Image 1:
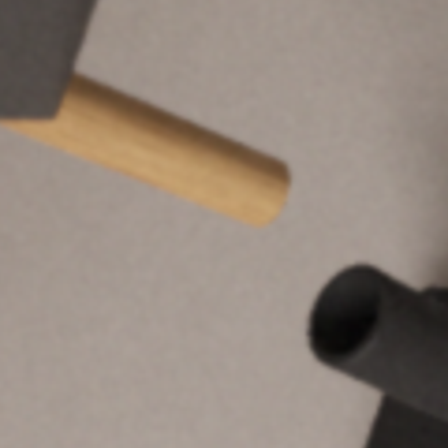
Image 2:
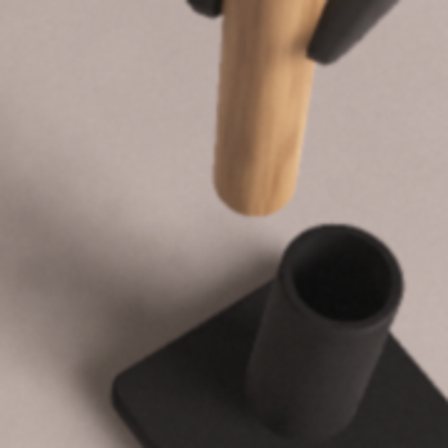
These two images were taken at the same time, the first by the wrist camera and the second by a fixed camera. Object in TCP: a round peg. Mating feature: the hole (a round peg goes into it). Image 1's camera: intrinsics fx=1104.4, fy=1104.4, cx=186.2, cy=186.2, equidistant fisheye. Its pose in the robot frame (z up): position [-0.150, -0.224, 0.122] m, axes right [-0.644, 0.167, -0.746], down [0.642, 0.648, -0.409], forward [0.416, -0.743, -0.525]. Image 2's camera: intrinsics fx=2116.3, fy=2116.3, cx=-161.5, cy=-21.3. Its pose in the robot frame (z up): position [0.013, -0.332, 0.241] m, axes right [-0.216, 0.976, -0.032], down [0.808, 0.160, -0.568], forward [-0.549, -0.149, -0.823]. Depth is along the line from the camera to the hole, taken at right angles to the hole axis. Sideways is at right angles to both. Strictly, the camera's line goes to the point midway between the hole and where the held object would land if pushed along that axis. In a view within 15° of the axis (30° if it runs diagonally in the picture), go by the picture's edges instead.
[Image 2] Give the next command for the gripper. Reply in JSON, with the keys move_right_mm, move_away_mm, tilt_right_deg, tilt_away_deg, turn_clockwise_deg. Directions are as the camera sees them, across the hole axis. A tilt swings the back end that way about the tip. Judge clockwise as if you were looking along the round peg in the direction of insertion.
{"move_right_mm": 11.6, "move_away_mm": -1.2, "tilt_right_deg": 2, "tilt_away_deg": 10, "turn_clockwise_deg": 0}
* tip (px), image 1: (272, 195)
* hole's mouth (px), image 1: (345, 313)
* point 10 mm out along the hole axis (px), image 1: (287, 283)
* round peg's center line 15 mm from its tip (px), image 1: (163, 149)
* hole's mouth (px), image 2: (341, 276)
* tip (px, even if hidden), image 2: (254, 179)
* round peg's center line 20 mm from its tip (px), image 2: (262, 106)
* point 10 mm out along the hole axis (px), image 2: (357, 233)
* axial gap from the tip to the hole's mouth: 12 mm
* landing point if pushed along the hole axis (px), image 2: (239, 233)
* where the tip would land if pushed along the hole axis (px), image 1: (338, 233)
